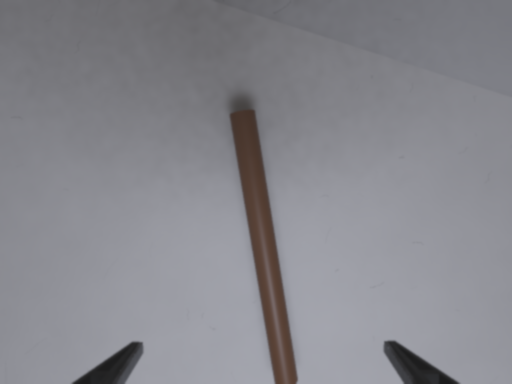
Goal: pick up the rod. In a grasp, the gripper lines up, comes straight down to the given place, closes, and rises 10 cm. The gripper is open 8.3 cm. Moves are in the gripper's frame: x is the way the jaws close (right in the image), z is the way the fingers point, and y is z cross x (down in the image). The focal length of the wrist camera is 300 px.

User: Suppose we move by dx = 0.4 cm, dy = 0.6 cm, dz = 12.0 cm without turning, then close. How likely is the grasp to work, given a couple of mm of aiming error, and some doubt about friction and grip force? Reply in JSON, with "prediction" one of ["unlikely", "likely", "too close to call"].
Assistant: {"prediction": "too close to call"}

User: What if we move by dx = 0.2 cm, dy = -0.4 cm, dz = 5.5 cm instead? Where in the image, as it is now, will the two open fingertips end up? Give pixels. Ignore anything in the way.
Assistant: [188, 275] and [345, 273]

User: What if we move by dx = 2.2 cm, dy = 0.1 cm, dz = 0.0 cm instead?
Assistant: [205, 350] and [446, 349]

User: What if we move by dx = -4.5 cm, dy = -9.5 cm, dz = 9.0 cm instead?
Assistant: [119, 112] and [253, 109]

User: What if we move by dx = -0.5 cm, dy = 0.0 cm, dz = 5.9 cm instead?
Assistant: [176, 279] and [329, 278]
